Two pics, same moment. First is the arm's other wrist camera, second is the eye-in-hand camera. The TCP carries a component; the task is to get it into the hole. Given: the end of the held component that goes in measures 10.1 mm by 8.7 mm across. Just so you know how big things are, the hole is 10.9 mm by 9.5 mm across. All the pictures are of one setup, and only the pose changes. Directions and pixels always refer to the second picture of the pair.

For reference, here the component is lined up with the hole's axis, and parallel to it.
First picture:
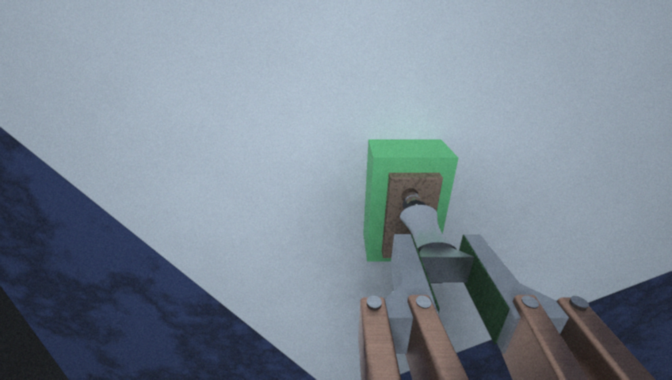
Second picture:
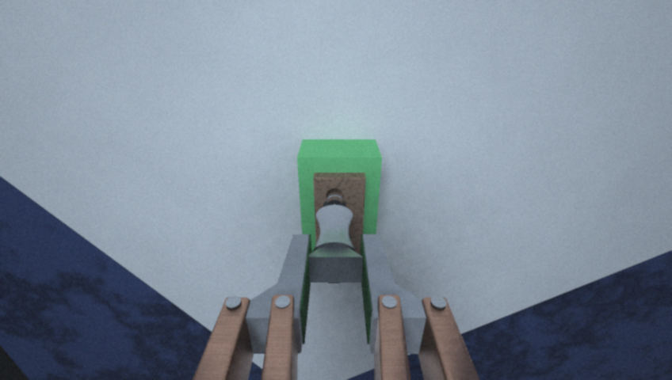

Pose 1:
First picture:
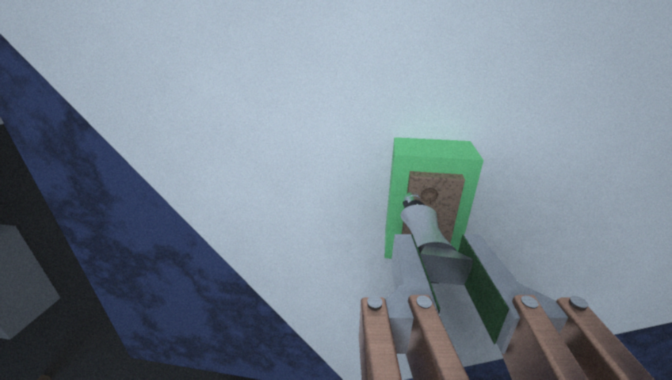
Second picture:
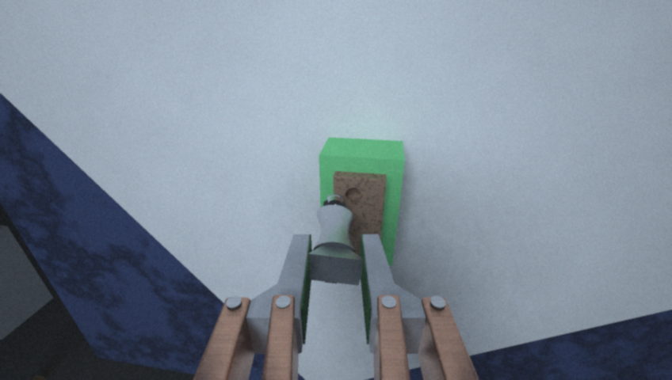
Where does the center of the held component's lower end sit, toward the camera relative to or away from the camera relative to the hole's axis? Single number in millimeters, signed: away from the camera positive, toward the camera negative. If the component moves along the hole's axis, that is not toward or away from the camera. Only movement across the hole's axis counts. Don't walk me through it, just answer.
2.8
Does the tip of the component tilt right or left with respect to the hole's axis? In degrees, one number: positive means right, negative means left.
-9
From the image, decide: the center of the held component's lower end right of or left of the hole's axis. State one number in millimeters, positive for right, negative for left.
-9.9
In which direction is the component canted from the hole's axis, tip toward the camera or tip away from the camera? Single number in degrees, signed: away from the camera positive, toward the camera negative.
2
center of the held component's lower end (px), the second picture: (334, 198)
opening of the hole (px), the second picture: (353, 195)
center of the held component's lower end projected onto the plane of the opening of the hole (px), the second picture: (335, 195)
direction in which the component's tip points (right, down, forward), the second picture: [0.00, -0.48, 0.88]
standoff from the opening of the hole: 3.9 mm
